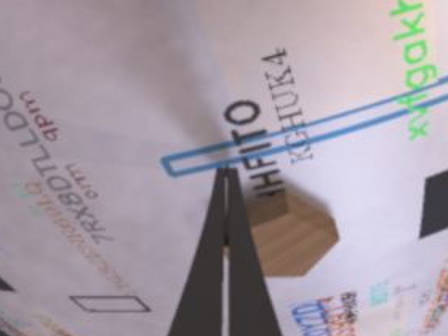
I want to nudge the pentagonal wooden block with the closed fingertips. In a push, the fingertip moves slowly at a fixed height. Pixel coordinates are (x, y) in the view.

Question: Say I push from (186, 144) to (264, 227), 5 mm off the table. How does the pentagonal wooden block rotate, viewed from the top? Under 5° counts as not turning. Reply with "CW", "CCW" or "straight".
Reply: straight
